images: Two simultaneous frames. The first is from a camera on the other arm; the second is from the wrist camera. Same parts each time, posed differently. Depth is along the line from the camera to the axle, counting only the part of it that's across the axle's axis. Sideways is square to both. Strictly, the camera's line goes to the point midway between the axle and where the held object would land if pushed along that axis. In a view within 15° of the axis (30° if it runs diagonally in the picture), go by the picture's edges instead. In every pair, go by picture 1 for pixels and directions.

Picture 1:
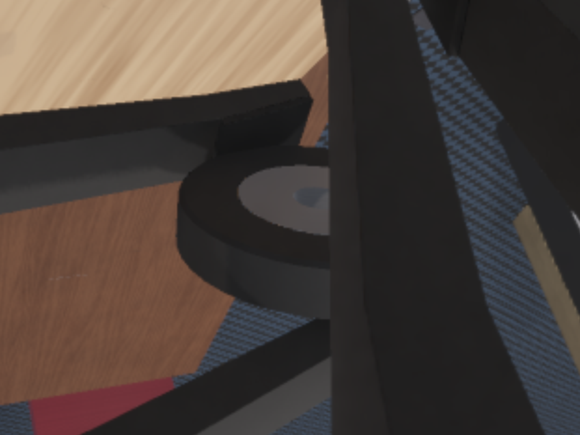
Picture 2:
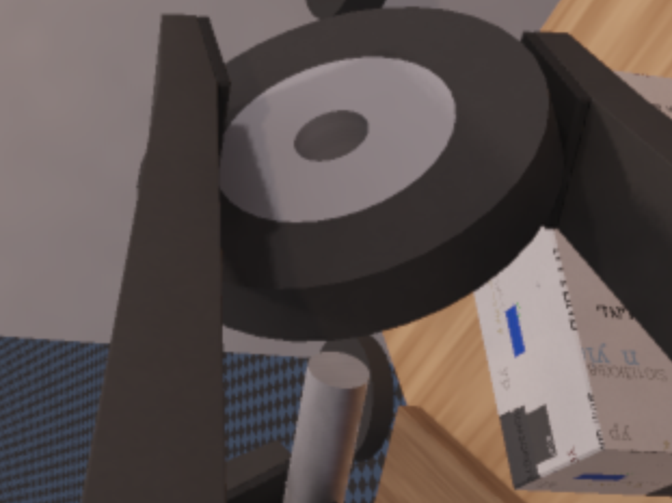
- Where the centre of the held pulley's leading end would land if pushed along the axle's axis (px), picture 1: [356, 93]

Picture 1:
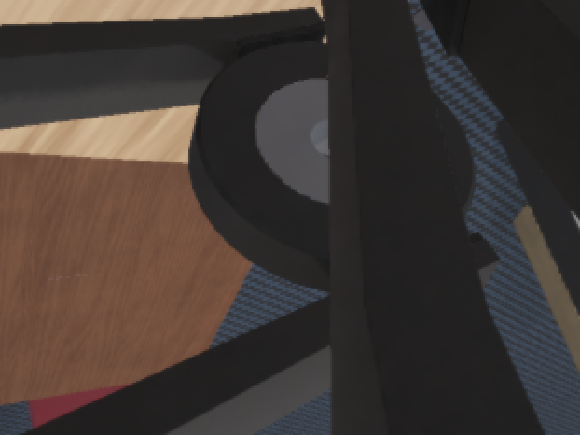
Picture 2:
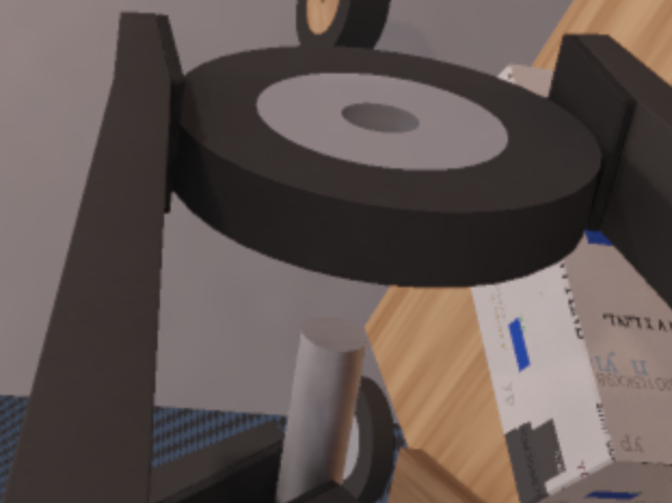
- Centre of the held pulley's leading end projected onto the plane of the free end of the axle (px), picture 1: [362, 67]

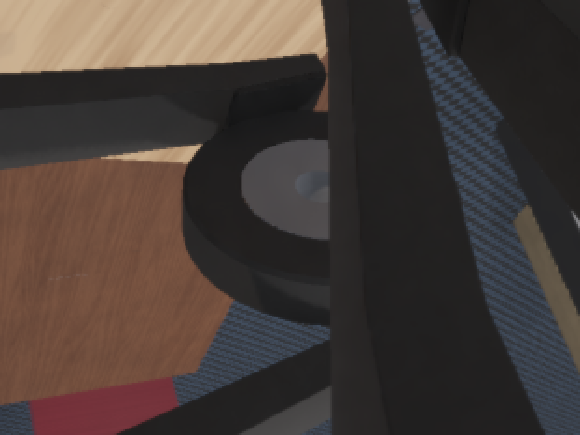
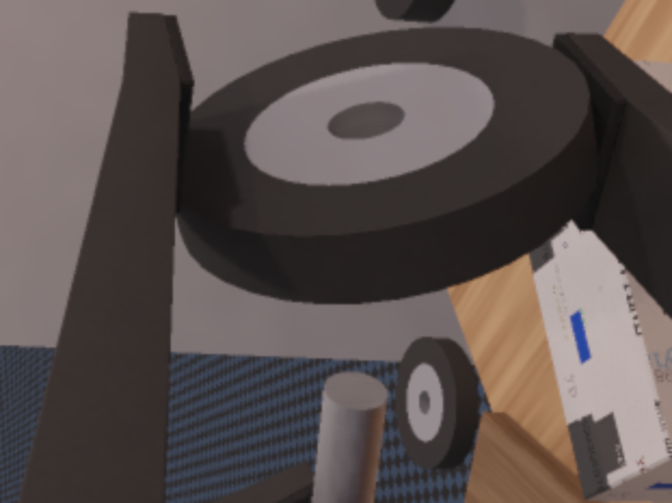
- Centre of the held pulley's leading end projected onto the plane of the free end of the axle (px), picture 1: [359, 75]

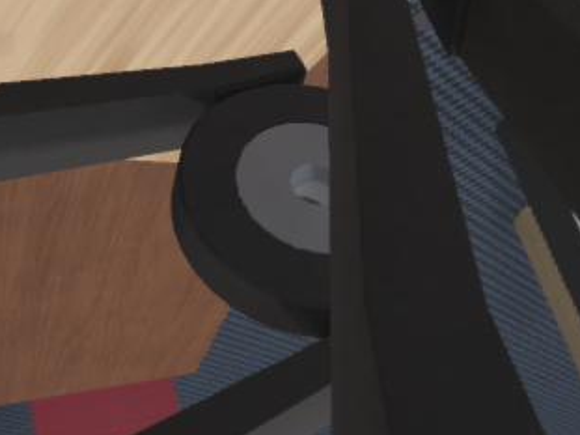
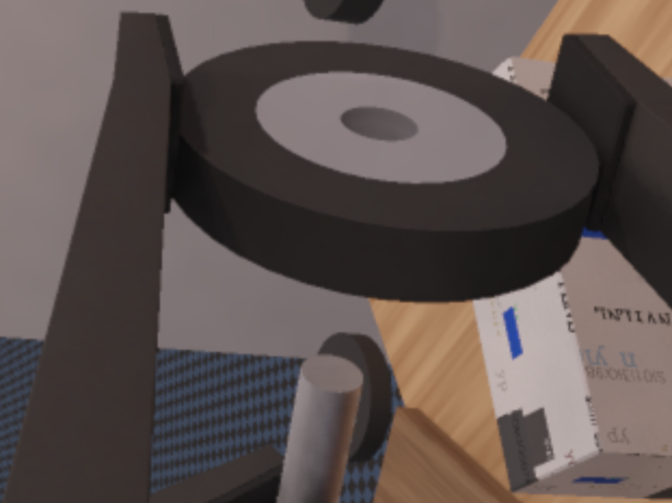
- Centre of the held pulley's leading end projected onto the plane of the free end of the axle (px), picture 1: [352, 80]

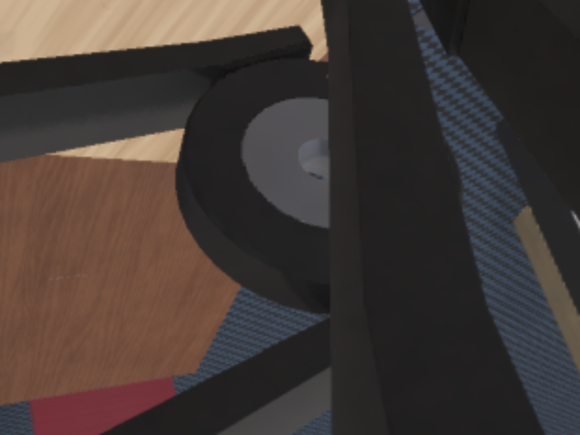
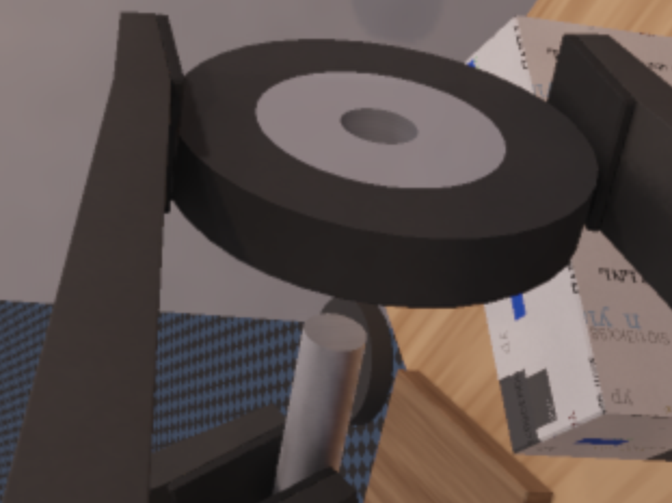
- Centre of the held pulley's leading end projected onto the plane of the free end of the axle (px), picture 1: [351, 78]
